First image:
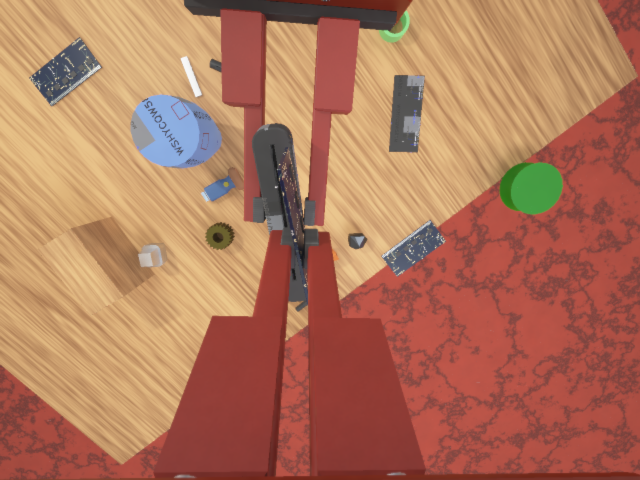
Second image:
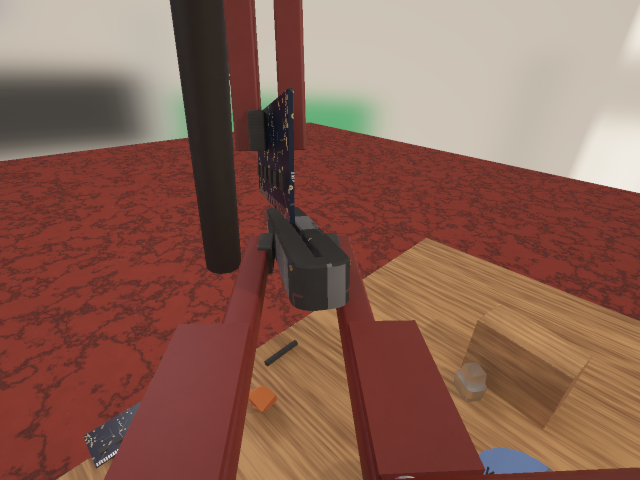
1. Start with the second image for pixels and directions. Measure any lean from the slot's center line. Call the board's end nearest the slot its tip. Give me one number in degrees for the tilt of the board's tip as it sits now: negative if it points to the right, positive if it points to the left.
+2°
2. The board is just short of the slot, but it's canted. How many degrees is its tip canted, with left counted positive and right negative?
+2°
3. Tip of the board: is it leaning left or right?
Left.
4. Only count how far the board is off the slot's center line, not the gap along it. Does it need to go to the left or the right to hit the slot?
right
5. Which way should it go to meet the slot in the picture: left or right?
Right
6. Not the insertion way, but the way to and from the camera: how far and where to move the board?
2.3 mm farther from the camera
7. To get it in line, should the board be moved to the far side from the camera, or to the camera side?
To the far side from the camera, 2.3 mm.
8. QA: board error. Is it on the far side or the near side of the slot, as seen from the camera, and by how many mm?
Near side, 2.3 mm
